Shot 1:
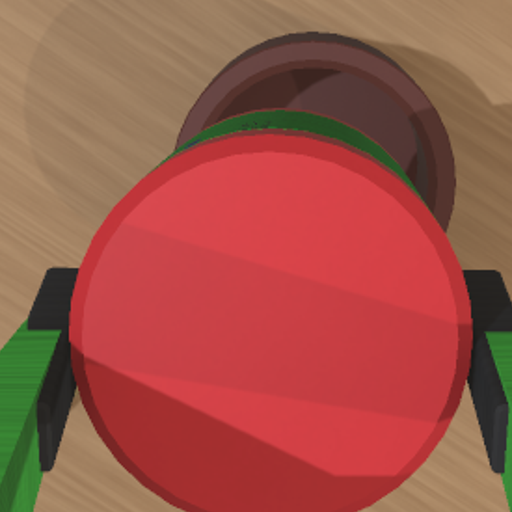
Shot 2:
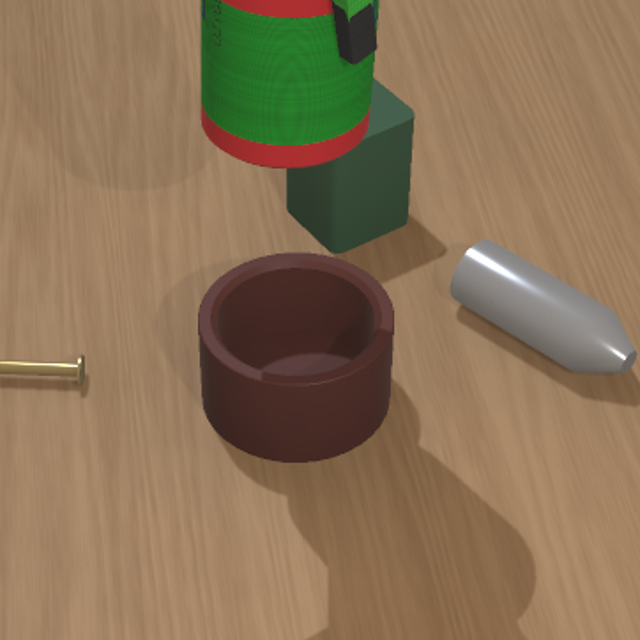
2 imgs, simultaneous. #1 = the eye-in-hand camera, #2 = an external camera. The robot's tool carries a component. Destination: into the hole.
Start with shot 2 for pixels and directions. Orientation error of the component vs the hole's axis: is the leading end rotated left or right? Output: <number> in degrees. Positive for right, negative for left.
-2
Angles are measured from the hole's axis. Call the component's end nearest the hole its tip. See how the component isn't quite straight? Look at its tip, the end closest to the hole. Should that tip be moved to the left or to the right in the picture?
Right
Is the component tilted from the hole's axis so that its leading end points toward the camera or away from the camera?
toward
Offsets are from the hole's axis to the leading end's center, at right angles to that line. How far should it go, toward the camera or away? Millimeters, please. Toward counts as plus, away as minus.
+4.4 mm
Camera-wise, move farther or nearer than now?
Nearer
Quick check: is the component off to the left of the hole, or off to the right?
It's off to the left.
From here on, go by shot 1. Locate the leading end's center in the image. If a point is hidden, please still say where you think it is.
[282, 254]
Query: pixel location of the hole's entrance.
[313, 183]
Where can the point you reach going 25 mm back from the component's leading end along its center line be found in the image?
[278, 281]
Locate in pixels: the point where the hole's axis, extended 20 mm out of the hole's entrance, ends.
[313, 199]
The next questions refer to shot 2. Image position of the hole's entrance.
[295, 315]
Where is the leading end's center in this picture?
[284, 123]
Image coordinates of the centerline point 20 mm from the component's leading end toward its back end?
[286, 66]
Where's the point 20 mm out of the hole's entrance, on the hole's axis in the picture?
[295, 270]
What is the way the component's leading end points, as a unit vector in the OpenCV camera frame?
[0.03, 0.72, 0.69]
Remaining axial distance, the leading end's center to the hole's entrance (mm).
75.1 mm
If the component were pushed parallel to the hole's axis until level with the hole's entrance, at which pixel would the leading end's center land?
[285, 306]
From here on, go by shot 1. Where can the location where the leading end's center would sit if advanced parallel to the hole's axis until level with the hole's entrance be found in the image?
[288, 182]
